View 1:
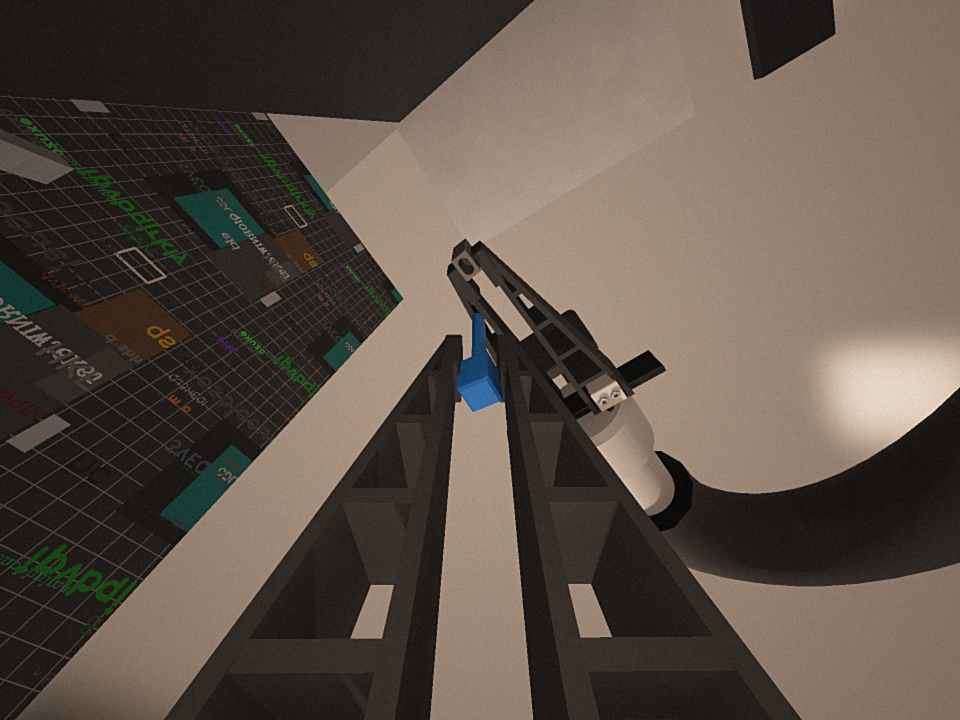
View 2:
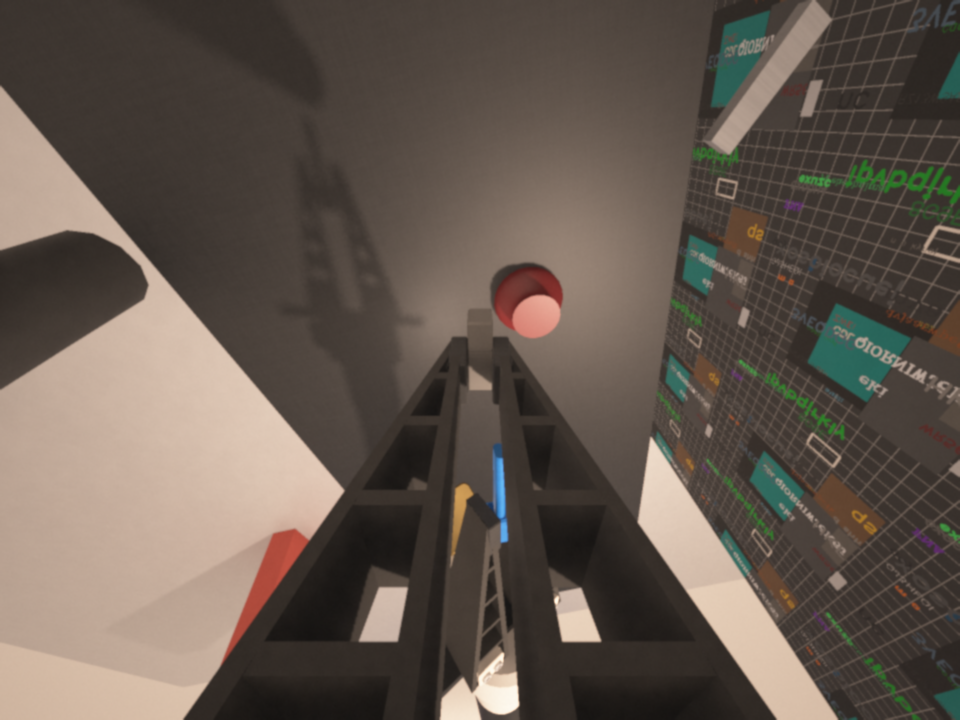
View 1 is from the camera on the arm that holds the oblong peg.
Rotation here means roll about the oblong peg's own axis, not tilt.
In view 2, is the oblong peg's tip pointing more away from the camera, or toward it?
Toward
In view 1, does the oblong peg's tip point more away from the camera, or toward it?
Away
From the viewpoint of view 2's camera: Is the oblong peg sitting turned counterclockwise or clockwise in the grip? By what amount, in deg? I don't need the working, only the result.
Clockwise, 27°
